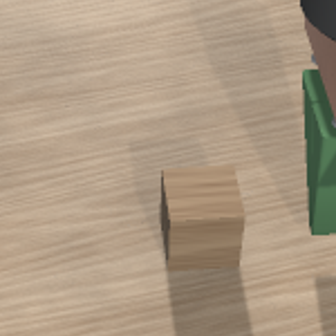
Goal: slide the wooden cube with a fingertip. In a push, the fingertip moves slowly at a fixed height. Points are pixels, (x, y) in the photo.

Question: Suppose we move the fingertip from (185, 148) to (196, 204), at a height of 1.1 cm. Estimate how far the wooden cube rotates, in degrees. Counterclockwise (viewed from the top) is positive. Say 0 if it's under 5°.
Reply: 0
